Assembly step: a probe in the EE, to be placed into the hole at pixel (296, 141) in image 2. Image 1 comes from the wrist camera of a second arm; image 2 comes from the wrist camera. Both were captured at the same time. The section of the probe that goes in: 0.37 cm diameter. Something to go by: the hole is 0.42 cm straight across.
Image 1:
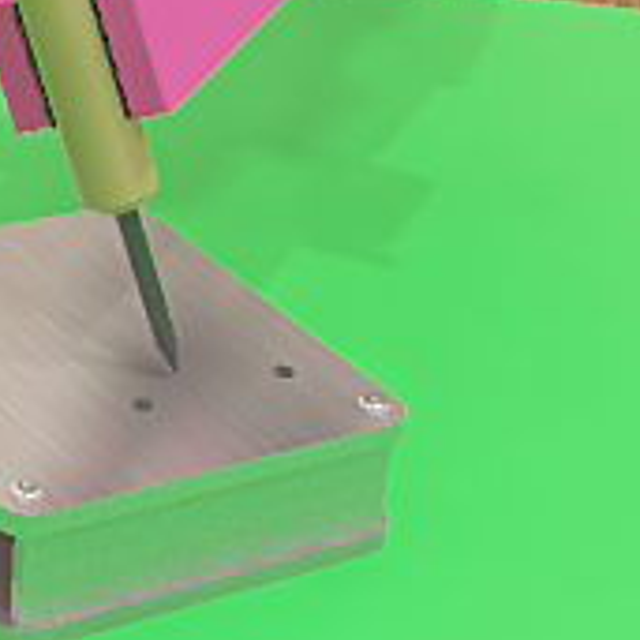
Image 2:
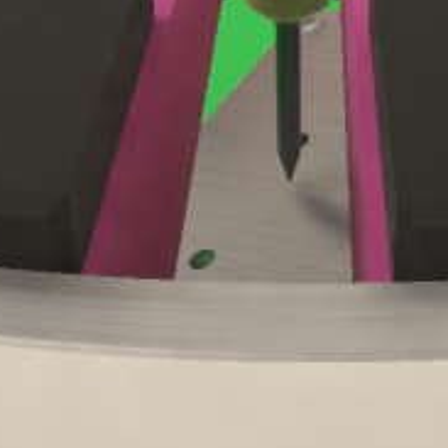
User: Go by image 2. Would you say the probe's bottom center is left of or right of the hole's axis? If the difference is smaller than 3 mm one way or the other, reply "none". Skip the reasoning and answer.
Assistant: Left
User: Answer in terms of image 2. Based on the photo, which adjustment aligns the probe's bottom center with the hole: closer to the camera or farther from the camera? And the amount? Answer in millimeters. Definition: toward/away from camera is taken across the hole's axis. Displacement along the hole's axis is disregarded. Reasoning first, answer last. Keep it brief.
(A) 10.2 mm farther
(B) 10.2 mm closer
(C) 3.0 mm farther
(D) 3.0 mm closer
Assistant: Image 2: bottom at (289, 180), hole at (296, 141)
Image 1: bottom at (176, 371), hole at (142, 404)
Let g be the gap along the axis, d the offset away from image 2's camera, and s the offset to the right in image 2
s ≈ -3.8 mm
In image 2 it looks -5.0 mm out along the axis: 0.81 g + 0.58 d + 0.01 s = -5.0
In image 1 it looks 5.8 mm out along the axis: 0.87 g - 0.49 d + 0.06 s = 5.8
Solving: g = 1.2 mm, d = -10.2 mm
=> A
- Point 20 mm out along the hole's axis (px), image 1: (152, 291)
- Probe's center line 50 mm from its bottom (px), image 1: (86, 82)
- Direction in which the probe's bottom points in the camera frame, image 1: [0.29, 0.84, 0.46]
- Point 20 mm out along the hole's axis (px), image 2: (250, 47)
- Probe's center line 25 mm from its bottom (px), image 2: (287, 40)
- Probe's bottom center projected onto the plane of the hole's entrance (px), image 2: (292, 185)
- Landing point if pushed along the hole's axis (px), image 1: (175, 378)
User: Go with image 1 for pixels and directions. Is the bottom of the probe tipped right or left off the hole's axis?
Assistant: Right
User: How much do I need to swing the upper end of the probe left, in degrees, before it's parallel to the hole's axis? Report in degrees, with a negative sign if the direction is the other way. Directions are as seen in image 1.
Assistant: -21
